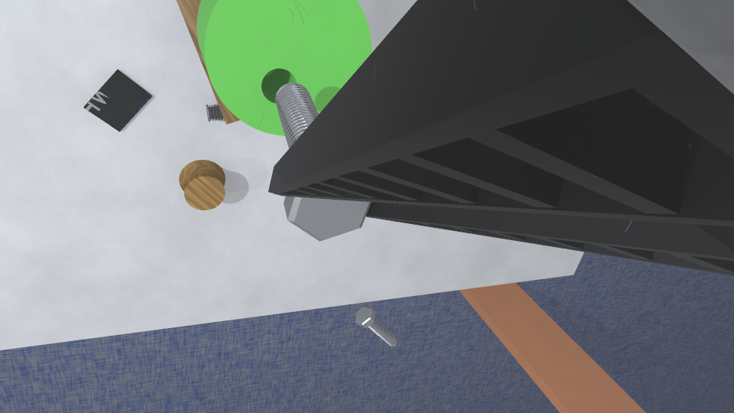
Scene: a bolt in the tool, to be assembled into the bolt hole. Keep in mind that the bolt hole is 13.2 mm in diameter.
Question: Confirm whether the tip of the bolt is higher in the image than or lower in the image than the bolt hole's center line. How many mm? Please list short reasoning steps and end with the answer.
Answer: Tip at [292, 98], bolt hole at [279, 86]
Gap along the axis ≈ 18.7 mm
Pushed straight in, it lands at [280, 83]
Its miss has a component of 2.7 px up in the image
Scale that way ≈ 2.69 px/mm
Offset = 2.7 / 2.69 = 1.0 mm
Final answer: Higher, 1.0 mm

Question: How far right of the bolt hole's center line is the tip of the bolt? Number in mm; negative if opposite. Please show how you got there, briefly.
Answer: Tip at [292, 98], bolt hole at [279, 86]
Gap along the axis ≈ 18.7 mm
Pushed straight in, it lands at [280, 83]
Its miss has a component of 1.7 px right
Scale that way ≈ 2.69 px/mm
Offset = 1.7 / 2.69 = 0.6 mm
Final answer: 0.6

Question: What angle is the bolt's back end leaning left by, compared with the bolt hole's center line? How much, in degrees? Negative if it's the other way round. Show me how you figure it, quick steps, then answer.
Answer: Tip at [292, 98]
50 mm back along its center line: [322, 178]
If it were straight, that would be at [339, 158]
The difference has a component of 17.8 px left
At about 3.86 px/mm, that's 17.8 / 3.86 = 4.6 mm
Its back end leans asin(4.6 / 50) = 5° that way, so its tip points right
Final answer: 5

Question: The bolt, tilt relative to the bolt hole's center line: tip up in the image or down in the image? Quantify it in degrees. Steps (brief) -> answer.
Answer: Tip at [292, 98]
50 mm back along its center line: [322, 178]
If it were straight, that would be at [339, 158]
The difference has a component of 17.9 px down in the image
At about 3.56 px/mm, that's 17.9 / 3.56 = 5.0 mm
Its back end leans asin(5.0 / 50) = 6° that way, so its tip points up in the image
Final answer: Up, 6°
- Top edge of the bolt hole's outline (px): [277, 68]
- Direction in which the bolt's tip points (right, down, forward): [-0.27, -0.59, 0.76]
